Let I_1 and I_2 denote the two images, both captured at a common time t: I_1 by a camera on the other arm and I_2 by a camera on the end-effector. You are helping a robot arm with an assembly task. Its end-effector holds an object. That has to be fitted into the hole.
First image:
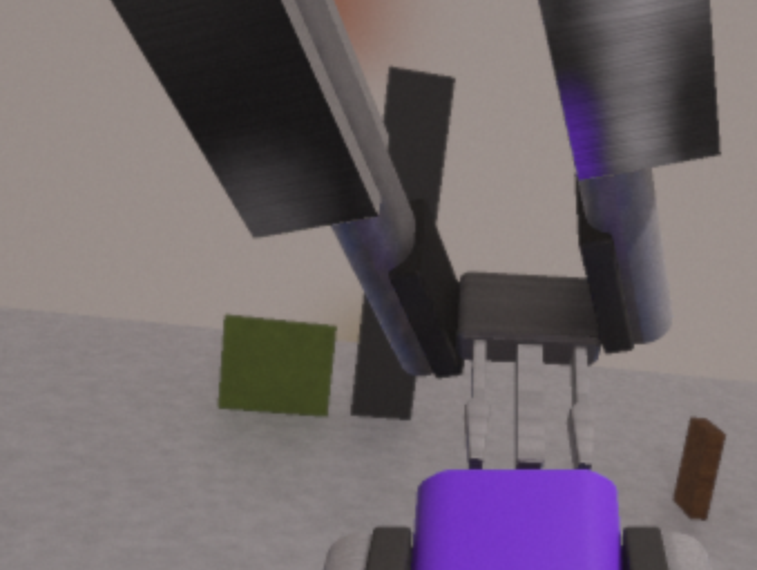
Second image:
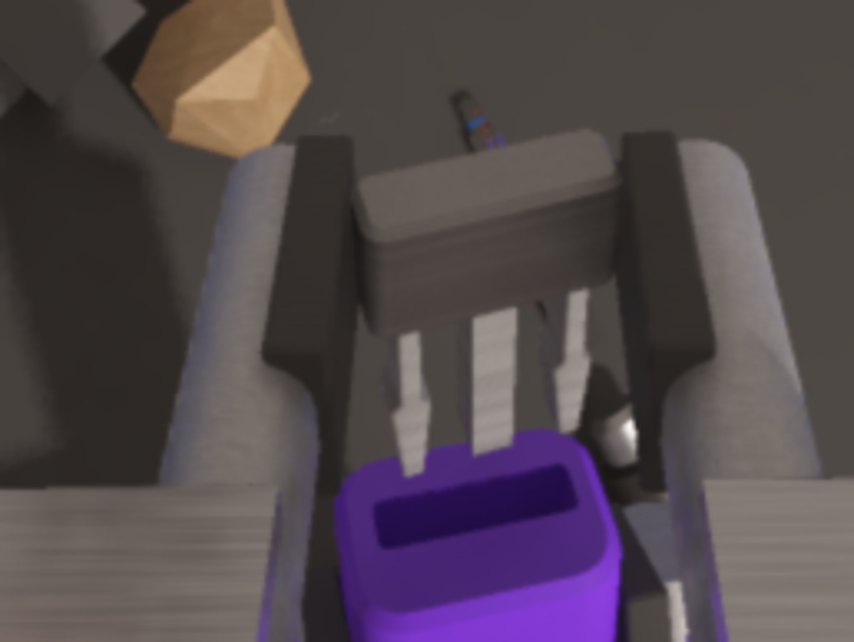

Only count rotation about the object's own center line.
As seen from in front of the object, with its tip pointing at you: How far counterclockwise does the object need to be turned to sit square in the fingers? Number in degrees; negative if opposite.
17.5
